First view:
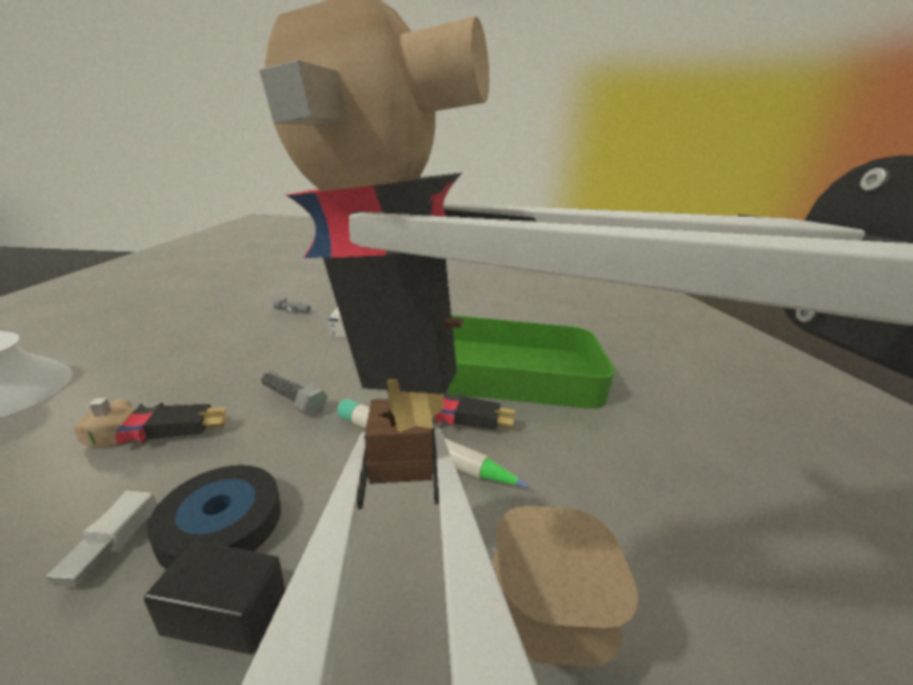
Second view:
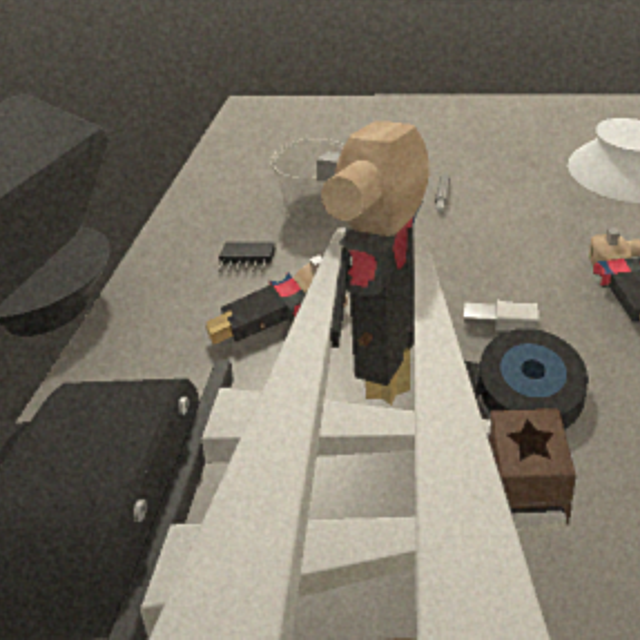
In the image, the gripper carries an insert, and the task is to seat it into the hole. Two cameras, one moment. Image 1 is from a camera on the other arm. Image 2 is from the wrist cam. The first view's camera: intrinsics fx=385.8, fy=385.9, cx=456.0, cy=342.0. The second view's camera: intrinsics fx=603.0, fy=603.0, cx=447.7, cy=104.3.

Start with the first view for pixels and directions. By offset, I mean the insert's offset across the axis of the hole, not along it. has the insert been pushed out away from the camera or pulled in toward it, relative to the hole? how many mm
pulled in toward the camera, 44.1 mm
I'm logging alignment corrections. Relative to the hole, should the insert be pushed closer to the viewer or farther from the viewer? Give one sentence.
It should be pushed farther from the viewer.
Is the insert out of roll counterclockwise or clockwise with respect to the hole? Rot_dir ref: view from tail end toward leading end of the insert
clockwise
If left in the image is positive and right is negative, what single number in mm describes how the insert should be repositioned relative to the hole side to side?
+5.1 mm
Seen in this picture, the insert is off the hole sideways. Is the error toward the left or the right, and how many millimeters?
Toward the right, 5.1 mm
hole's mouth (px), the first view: (399,414)
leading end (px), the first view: (417,416)
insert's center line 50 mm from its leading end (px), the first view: (372,188)
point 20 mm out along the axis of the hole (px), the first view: (396,366)
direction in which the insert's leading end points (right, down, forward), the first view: [0.12, 0.89, 0.43]
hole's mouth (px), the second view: (531,440)
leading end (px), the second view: (386,390)
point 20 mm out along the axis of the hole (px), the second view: (536,392)
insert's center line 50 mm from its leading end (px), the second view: (384,223)
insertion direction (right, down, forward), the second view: [-0.02, 0.93, 0.38]
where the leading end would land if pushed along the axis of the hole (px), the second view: (388,467)
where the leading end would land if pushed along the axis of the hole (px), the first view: (420,510)
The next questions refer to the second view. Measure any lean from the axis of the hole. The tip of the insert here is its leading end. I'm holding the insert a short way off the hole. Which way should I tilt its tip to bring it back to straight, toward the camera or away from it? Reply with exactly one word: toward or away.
away
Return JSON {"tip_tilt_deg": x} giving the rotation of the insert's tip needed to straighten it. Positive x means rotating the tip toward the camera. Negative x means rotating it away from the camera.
{"tip_tilt_deg": -8}
